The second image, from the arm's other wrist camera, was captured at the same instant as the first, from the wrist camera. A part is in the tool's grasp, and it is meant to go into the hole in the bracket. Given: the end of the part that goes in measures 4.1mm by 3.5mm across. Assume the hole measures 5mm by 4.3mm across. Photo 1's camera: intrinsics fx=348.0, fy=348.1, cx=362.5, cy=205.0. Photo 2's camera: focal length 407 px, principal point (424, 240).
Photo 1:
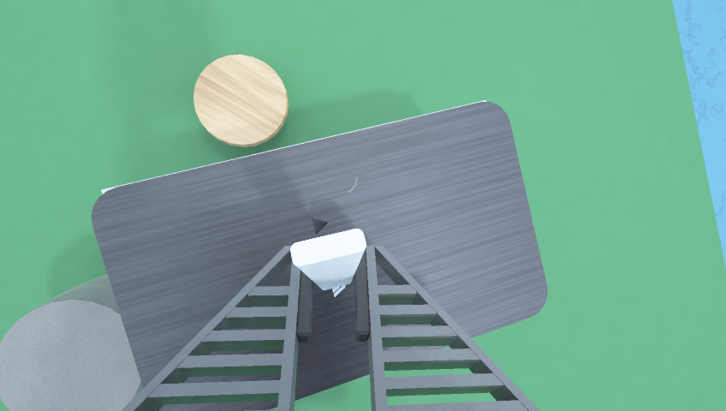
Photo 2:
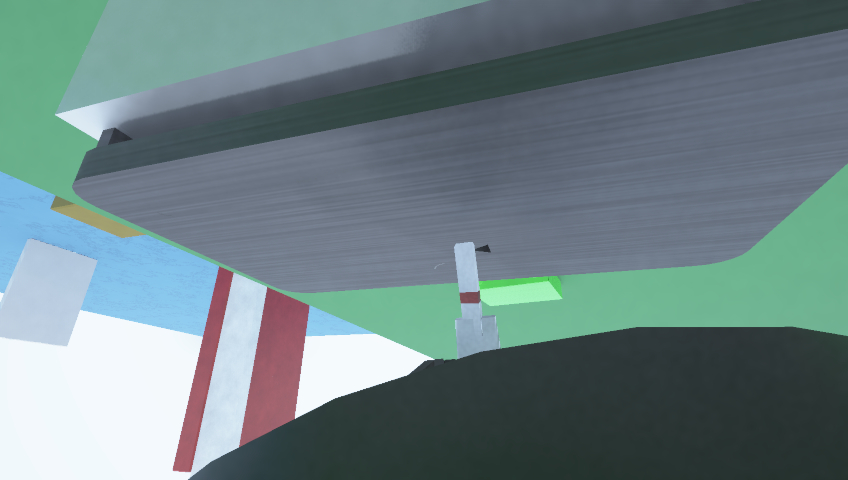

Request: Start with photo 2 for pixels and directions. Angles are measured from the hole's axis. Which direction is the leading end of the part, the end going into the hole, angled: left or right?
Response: left
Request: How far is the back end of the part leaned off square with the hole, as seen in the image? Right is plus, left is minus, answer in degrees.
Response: 5°
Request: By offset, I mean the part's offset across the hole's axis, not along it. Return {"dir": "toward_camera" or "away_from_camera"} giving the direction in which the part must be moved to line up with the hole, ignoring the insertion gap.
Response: {"dir": "away_from_camera"}
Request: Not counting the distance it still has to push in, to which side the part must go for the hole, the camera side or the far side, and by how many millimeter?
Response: To the far side, 18 mm.
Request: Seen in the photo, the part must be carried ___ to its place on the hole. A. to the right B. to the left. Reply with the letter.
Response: A
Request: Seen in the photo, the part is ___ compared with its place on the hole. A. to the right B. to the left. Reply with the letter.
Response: B
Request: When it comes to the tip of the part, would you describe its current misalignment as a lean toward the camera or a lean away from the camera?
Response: Toward
